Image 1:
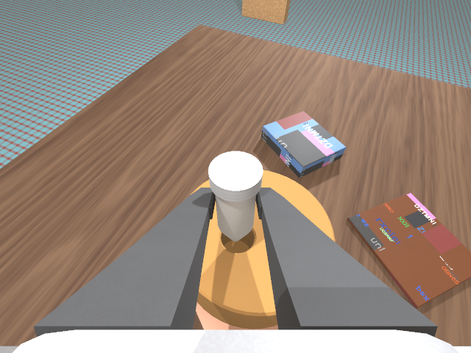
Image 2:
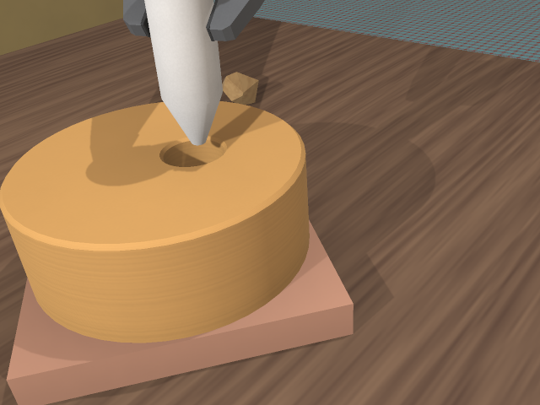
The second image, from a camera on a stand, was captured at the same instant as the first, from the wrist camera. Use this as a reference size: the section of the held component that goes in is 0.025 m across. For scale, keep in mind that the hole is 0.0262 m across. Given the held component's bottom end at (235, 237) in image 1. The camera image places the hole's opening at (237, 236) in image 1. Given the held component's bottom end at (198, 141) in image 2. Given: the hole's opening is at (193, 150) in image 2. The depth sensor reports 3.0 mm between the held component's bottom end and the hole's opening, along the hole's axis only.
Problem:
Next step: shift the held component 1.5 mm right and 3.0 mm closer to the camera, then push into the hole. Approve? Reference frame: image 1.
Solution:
Not yet. That move goes the wrong way. Tilt the held component's top 3 degrees right and 2 degrees closer to the camera, pivoting on its tip. Move the held component 1.5 mm right and 3.0 mm farther from the camera. Then push it straight in.
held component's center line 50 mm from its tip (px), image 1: (235, 197)
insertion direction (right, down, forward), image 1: [-0.04, 0.63, 0.77]
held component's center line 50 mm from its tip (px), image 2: (182, 25)
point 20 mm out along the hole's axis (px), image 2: (186, 107)
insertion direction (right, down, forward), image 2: [0.07, 0.84, 0.54]
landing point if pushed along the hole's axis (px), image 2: (199, 147)
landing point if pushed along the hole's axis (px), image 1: (235, 239)
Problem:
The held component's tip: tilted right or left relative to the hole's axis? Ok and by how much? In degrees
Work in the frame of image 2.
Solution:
left, 1 degree
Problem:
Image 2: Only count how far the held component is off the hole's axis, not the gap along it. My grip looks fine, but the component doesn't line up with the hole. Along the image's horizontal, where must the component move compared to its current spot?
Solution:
To the left of it.
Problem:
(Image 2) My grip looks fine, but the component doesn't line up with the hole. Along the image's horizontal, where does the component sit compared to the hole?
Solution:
To the right of it.
